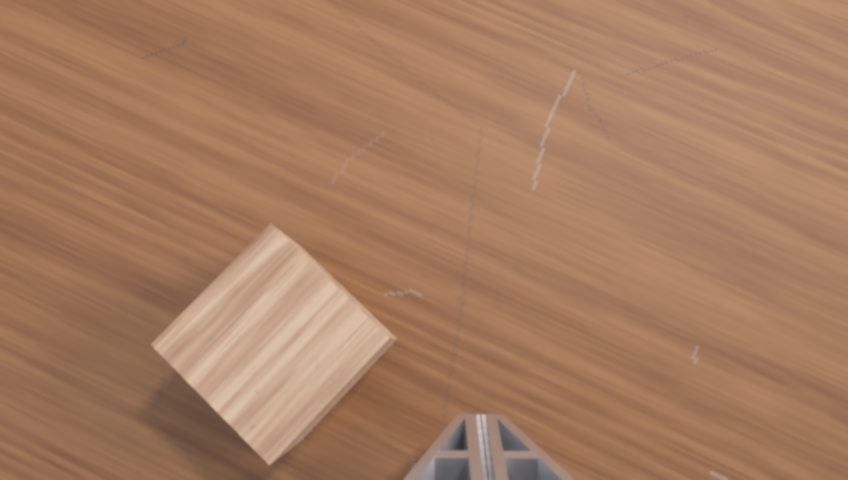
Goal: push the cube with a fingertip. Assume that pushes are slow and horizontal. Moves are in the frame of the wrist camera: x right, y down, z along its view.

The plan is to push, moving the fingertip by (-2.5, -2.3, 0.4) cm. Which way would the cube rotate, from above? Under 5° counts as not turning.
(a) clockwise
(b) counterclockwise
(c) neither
b
